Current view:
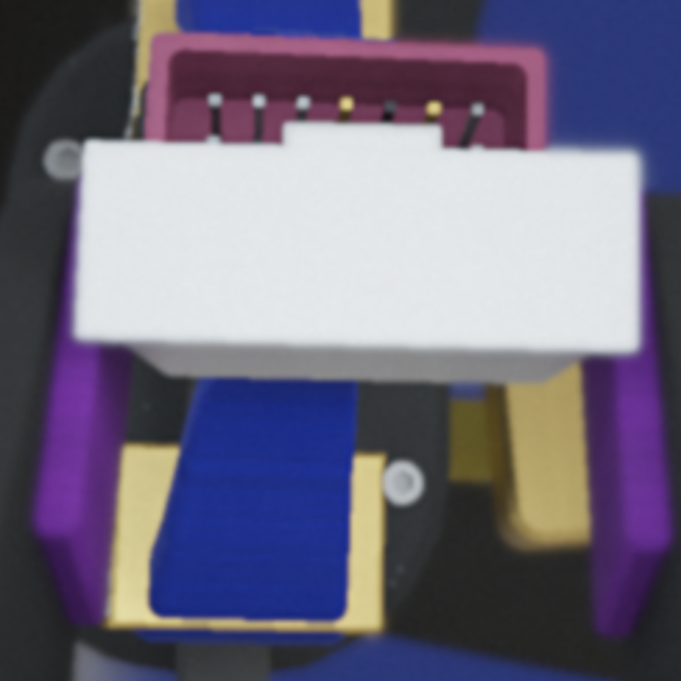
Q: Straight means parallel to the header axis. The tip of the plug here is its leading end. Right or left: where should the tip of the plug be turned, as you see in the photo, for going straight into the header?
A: left

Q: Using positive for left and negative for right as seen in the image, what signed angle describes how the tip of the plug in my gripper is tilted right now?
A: -3°

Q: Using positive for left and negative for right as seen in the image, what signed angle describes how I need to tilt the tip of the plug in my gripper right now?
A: 3°

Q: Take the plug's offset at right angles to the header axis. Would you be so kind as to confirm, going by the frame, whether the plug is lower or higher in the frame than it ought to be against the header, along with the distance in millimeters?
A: Lower, 15 mm

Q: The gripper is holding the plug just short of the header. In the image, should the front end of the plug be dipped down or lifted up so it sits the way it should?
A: down
